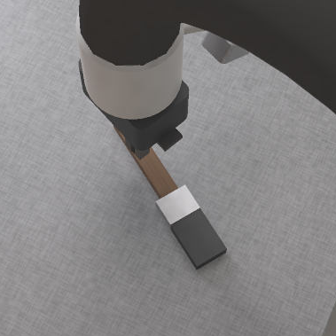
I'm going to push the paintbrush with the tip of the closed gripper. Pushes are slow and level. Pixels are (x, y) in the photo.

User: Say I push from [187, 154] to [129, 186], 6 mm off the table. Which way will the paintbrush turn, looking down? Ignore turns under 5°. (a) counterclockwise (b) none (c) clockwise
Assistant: a
